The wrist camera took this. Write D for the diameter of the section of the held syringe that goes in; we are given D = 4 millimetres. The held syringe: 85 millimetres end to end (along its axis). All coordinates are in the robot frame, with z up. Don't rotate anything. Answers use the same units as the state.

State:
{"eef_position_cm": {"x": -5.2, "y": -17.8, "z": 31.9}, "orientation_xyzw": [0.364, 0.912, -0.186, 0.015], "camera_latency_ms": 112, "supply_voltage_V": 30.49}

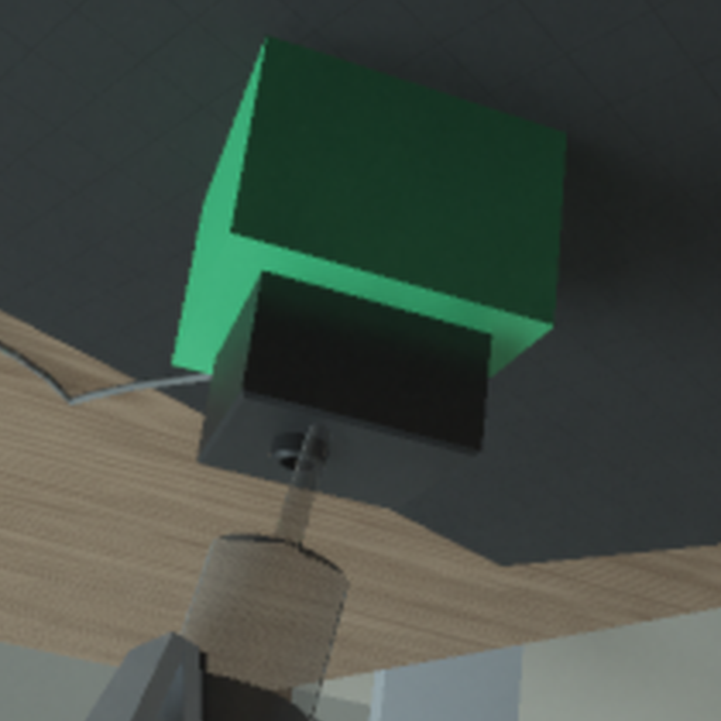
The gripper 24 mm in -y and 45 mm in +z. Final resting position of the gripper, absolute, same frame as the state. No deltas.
{"x": -5.2, "y": -20.2, "z": 36.4}
